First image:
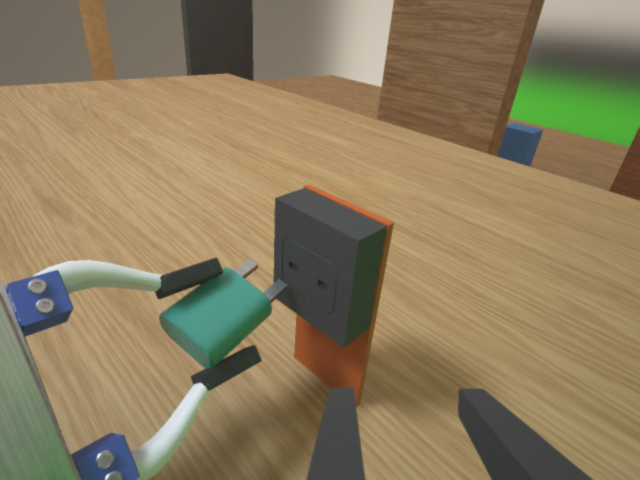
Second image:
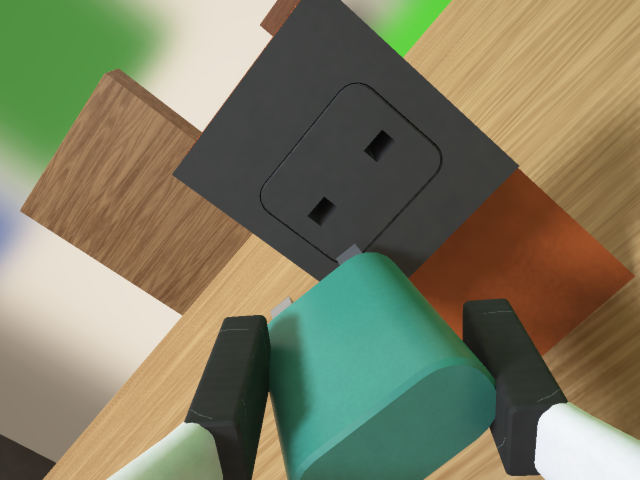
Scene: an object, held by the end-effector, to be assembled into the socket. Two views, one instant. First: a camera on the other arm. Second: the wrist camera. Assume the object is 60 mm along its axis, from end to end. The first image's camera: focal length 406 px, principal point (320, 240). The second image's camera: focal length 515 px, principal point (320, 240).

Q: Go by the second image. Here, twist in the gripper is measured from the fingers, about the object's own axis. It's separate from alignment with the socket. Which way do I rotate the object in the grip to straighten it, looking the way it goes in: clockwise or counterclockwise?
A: clockwise
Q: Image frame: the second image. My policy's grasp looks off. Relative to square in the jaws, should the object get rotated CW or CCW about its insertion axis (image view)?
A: CW
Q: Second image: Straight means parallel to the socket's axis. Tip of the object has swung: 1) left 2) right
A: 1
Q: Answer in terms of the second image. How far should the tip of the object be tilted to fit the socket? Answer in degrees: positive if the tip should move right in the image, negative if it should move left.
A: +11°
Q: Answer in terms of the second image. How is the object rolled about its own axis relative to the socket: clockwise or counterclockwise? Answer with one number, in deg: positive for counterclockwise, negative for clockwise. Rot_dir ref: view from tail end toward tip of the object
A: -14
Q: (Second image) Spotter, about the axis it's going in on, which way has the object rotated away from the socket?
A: Clockwise
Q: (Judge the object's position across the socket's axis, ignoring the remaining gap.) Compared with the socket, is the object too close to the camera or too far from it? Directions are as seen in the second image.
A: Too far
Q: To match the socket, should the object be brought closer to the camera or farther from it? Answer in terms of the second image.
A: Closer
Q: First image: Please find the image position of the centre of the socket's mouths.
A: (307, 275)
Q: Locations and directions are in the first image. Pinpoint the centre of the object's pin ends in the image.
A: (268, 273)
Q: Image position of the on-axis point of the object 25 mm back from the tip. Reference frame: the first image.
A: (237, 298)
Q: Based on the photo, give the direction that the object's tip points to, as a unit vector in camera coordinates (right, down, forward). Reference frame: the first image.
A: [0.59, -0.49, 0.64]
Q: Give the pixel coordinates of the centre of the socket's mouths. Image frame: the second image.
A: (350, 179)
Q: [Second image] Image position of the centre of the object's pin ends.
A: (316, 281)
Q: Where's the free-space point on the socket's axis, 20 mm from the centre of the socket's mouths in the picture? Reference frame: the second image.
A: (357, 205)
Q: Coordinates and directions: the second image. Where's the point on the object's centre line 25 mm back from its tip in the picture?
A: (340, 331)
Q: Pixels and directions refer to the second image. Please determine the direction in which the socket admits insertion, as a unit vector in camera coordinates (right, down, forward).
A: [-0.03, -0.39, 0.92]
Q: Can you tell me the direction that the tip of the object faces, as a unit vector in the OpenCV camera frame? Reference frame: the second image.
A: [-0.22, -0.36, 0.91]
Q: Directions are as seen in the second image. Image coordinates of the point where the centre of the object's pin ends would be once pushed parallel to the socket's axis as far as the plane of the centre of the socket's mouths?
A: (316, 273)
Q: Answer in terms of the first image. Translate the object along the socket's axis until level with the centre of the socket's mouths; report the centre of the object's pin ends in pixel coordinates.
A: (275, 269)
